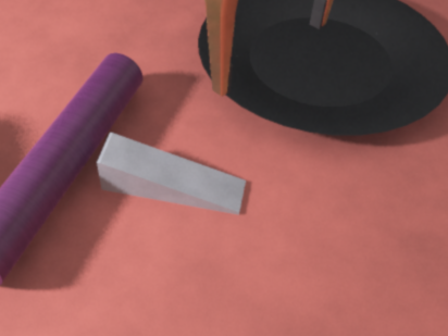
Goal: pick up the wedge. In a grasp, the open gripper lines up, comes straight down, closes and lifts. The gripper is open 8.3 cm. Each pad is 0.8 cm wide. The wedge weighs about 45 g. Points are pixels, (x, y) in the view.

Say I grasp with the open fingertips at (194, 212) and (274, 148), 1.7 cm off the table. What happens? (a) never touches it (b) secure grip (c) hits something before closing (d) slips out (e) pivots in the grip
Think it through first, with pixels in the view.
Way in: clear.
Between the pads: nothing. They close 0.9 cm short of it.
Answer: a
